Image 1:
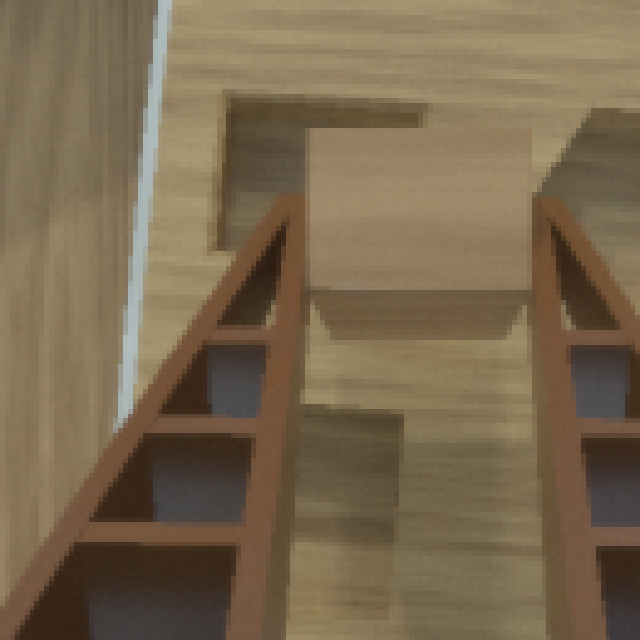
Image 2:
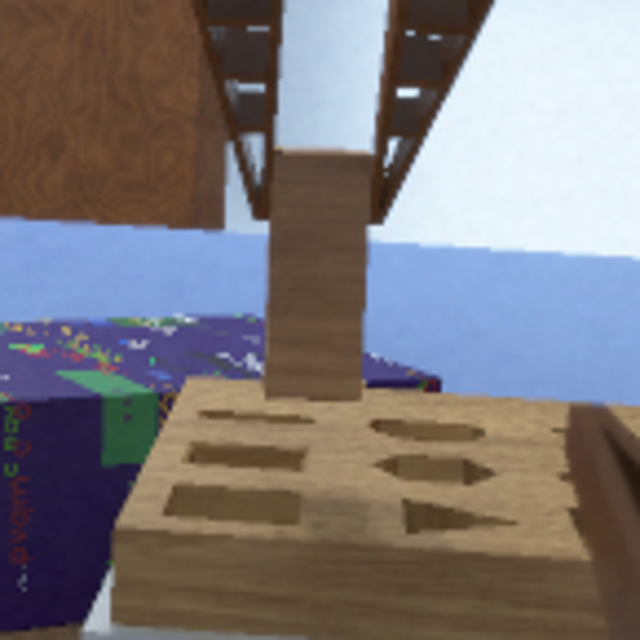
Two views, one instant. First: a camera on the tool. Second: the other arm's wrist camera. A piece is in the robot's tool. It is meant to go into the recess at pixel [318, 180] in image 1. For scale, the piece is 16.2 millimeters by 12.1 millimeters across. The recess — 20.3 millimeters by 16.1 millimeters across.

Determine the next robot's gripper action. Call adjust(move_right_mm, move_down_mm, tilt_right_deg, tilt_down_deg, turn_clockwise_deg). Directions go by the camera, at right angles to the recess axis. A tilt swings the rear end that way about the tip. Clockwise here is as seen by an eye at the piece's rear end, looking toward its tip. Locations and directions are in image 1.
adjust(-10.1, -11.5, 1, 0, 4)
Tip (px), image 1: [418, 276]
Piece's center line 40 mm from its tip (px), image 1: [419, 211]
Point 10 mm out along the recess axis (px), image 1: [315, 163]
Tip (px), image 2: [310, 393]
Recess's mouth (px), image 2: [246, 456]
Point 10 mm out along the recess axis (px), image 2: [249, 401]
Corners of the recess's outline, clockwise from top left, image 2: [194, 442], [304, 449], [301, 470], [186, 462]
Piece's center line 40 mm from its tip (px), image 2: [321, 156]
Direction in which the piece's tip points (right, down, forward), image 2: [-0.03, 0.97, 0.25]
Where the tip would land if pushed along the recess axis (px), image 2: [305, 474]
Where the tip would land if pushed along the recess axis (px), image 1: [415, 292]
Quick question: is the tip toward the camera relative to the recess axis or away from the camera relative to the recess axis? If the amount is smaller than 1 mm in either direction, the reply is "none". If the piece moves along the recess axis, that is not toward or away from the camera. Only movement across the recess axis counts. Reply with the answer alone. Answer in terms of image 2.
Toward
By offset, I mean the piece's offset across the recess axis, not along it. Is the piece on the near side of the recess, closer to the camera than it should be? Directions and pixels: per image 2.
Yes
